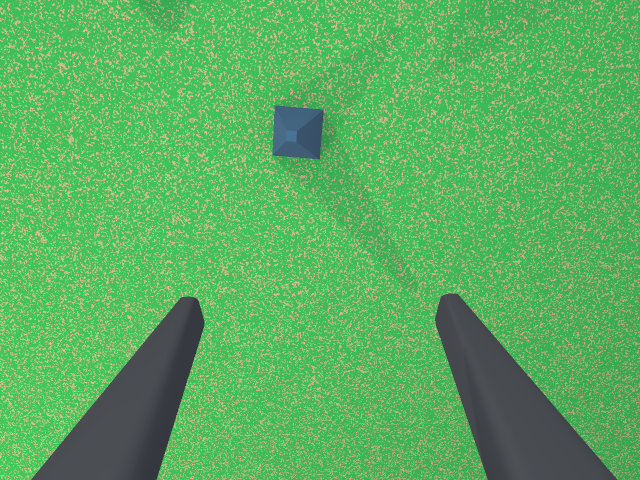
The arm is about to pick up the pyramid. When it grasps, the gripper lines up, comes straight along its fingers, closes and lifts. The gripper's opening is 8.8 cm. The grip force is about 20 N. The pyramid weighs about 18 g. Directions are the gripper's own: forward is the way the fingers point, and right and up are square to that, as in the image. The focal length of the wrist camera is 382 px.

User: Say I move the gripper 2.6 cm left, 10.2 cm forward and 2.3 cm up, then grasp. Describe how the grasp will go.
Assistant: It's held firmly, and lifts cleanly.

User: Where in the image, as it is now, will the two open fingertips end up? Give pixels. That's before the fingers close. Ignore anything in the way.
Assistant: (189, 142) and (349, 141)
